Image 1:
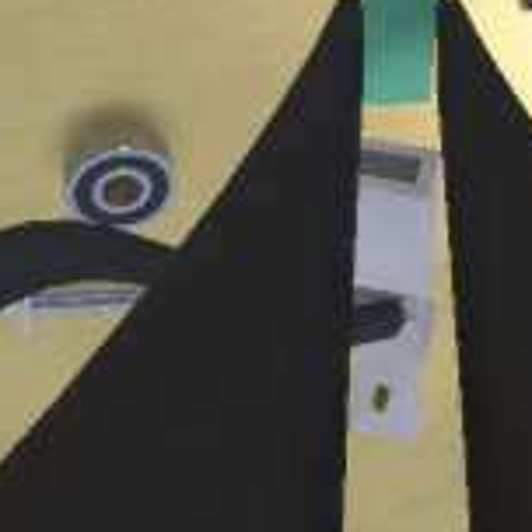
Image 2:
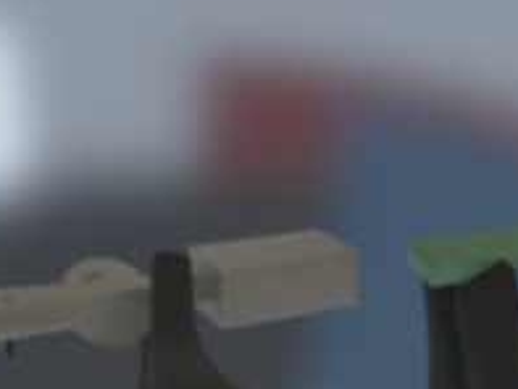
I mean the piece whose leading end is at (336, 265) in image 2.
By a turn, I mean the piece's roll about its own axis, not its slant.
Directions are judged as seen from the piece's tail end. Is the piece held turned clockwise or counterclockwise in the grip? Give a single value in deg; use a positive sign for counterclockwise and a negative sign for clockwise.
+17
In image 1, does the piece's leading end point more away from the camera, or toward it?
Toward
